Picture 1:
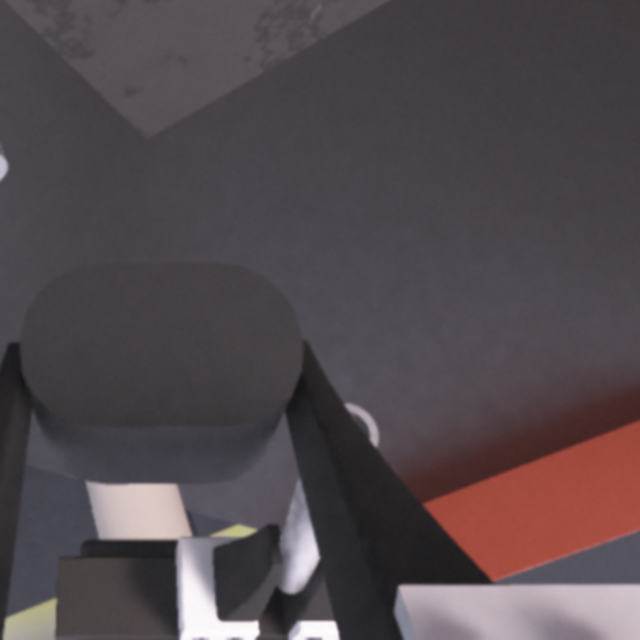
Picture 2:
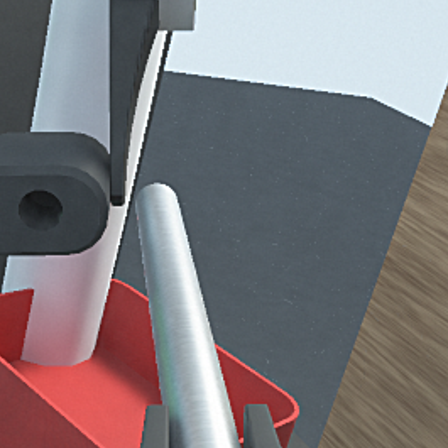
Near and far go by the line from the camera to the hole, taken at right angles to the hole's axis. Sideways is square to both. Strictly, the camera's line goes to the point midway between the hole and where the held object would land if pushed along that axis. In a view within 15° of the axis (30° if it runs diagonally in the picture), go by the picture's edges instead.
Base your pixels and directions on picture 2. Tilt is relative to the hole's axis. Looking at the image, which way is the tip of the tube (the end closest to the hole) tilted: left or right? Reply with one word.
left
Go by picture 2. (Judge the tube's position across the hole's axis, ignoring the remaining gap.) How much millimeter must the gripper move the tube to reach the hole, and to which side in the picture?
21 mm to the left
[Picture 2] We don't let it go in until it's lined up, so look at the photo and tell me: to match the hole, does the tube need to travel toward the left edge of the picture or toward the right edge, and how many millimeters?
Toward the left edge, 21 mm
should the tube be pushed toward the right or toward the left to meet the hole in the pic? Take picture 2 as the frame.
toward the left
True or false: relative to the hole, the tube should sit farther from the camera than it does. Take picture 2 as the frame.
True
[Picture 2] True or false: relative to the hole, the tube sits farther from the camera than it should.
False
